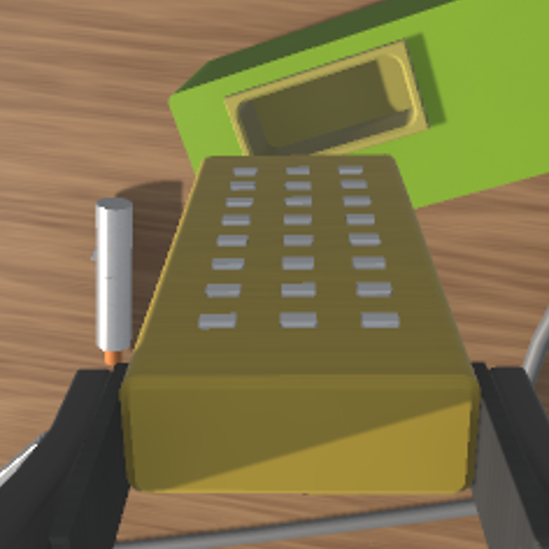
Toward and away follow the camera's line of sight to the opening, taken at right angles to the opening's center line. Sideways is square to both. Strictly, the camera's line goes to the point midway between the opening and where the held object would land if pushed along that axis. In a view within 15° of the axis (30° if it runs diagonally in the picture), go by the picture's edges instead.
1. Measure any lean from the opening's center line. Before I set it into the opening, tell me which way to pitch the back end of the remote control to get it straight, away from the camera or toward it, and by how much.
Away from the camera by 6°
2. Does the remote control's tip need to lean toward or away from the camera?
It needs to lean toward the camera.
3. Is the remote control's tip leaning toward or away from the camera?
It's leaning away from the camera.
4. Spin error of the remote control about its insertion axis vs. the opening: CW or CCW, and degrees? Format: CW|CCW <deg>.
CW 18
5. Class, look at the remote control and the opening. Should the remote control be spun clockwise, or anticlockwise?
anticlockwise
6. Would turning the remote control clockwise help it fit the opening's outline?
No.
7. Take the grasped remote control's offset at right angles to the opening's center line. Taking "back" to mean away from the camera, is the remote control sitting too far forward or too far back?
too far back
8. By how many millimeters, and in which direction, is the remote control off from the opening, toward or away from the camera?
2.3 mm away from the camera
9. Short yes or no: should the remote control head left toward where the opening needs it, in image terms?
Yes
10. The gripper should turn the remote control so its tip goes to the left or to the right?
So the tip goes to the right.
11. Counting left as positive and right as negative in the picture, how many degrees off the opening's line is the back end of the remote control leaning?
-6°
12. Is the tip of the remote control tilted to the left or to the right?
The tip is tilted to the left.
